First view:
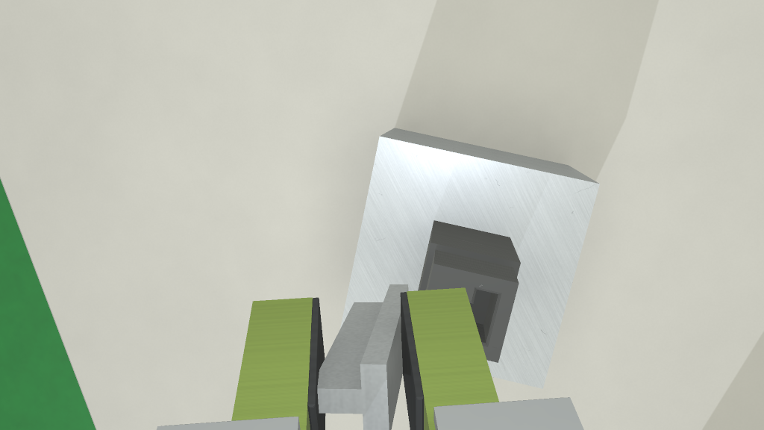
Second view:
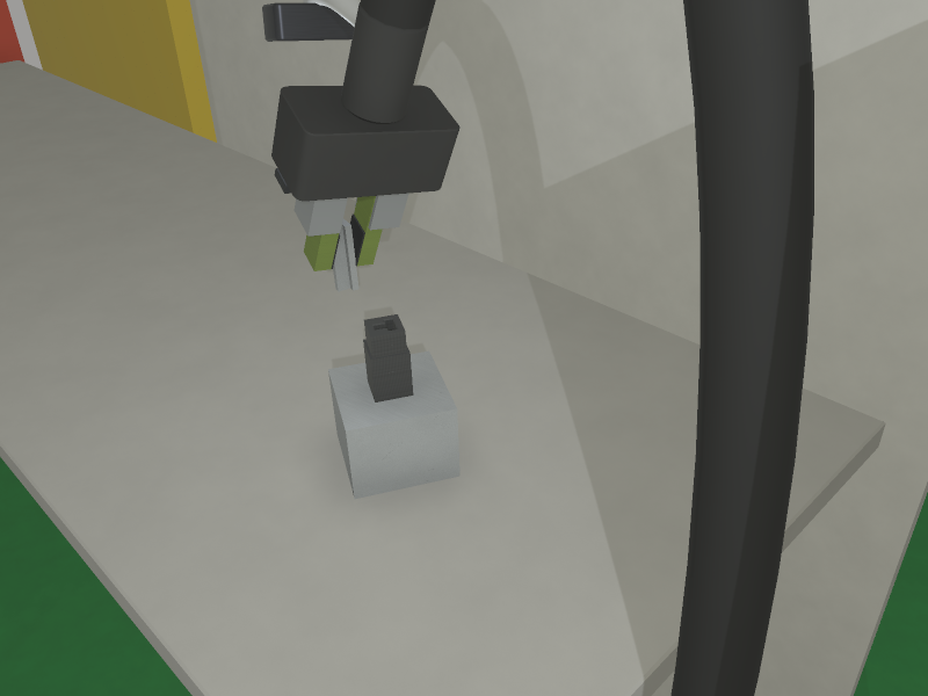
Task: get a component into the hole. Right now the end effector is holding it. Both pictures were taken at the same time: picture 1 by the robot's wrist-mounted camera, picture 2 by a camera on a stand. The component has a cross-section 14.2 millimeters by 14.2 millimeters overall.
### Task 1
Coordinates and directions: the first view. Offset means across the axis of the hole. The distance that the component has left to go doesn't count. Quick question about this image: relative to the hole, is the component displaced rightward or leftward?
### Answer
It's displaced leftward.
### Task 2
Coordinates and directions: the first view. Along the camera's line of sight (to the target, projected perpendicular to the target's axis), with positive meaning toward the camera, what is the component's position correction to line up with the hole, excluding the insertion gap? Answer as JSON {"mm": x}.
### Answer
{"mm": -9}
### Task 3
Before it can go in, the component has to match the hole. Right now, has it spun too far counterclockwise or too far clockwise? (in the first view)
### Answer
counterclockwise
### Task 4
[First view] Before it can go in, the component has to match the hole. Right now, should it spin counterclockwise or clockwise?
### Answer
clockwise
